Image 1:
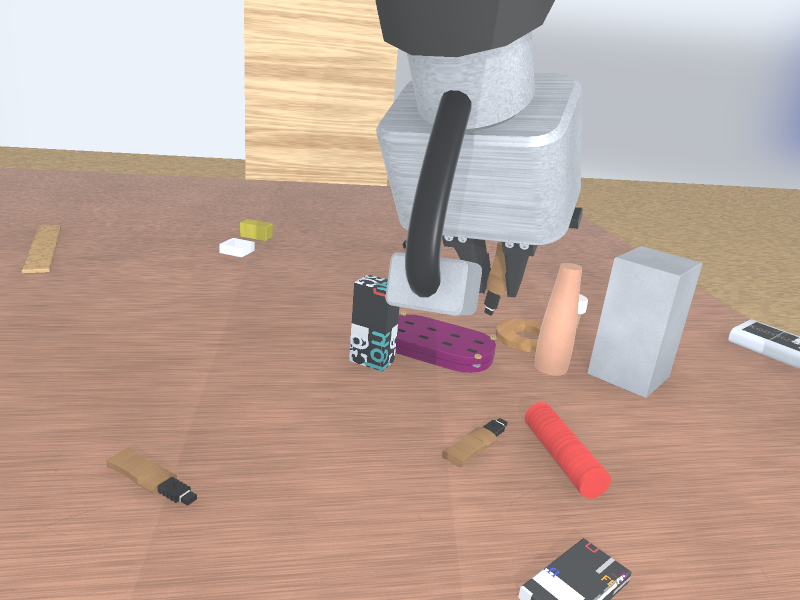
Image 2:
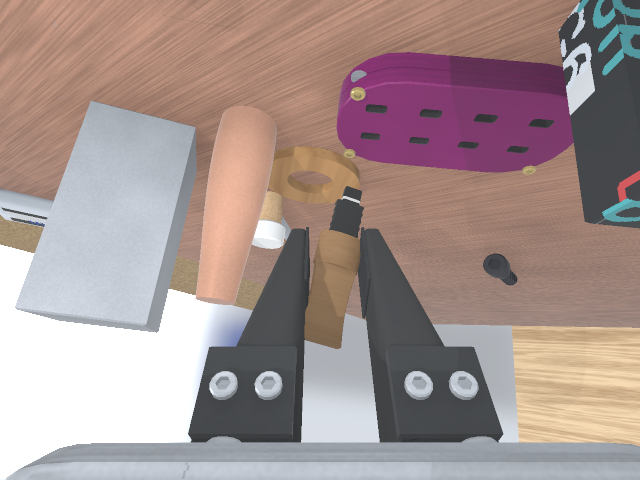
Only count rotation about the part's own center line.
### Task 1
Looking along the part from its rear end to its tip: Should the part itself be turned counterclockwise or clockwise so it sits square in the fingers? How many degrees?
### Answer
Counterclockwise, 14°

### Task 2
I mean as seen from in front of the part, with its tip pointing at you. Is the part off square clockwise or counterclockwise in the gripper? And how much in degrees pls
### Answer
Counterclockwise, 14°
